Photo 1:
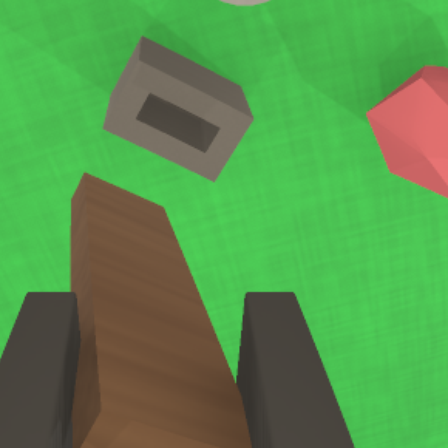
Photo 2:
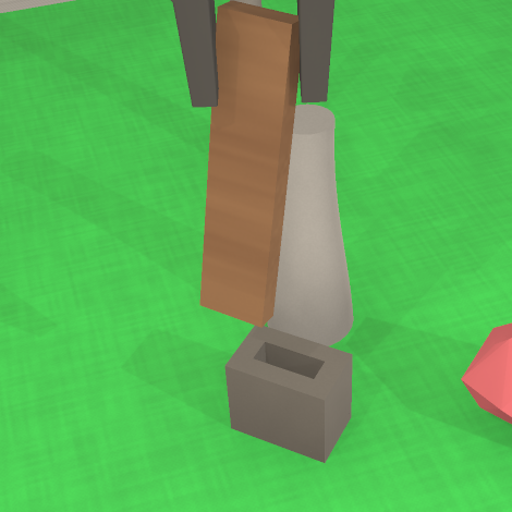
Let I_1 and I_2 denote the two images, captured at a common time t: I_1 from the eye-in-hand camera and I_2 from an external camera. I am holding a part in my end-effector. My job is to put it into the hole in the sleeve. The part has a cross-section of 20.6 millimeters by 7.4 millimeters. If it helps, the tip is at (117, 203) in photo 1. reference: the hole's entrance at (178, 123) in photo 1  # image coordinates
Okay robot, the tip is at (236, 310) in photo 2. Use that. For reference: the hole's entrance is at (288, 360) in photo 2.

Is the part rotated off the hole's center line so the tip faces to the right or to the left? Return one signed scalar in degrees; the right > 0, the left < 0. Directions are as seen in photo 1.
-7
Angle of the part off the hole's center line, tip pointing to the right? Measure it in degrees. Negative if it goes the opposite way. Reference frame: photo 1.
-7
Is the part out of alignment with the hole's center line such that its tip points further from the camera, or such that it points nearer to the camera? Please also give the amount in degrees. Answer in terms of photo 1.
9° further
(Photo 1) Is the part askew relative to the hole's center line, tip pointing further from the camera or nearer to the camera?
Further
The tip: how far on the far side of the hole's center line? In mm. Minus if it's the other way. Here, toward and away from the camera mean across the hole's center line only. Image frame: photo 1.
9.3
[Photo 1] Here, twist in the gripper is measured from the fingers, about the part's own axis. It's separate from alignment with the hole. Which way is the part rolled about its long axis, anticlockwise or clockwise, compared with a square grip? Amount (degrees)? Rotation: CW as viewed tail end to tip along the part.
27° clockwise
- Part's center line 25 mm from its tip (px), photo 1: (126, 243)
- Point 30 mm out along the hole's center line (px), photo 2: (285, 289)
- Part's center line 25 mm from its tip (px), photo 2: (242, 236)
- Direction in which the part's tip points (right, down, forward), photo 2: [-0.08, 0.85, 0.52]
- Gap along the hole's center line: 30.4 mm
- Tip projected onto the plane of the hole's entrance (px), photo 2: (242, 381)
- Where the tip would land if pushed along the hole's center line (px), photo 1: (124, 152)
